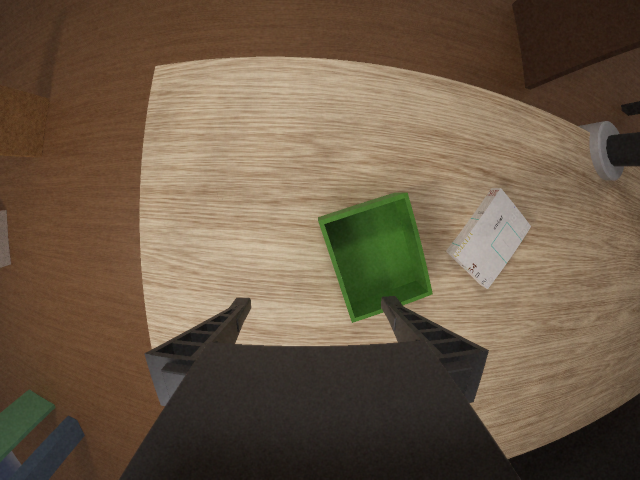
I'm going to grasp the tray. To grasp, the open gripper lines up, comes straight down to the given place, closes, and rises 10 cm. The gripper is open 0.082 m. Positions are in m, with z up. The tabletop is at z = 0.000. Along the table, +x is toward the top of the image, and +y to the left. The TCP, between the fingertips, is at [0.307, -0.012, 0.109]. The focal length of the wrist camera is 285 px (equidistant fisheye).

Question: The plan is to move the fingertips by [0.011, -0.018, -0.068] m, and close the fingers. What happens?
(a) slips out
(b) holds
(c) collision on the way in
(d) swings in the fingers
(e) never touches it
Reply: e

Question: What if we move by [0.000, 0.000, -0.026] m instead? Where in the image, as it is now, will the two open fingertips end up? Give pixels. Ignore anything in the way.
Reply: [258, 290] and [373, 289]

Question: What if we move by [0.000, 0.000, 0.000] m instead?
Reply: [250, 303] and [380, 302]

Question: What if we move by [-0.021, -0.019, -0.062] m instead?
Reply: [289, 298] and [384, 297]

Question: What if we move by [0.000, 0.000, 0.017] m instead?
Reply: [245, 313] and [387, 312]
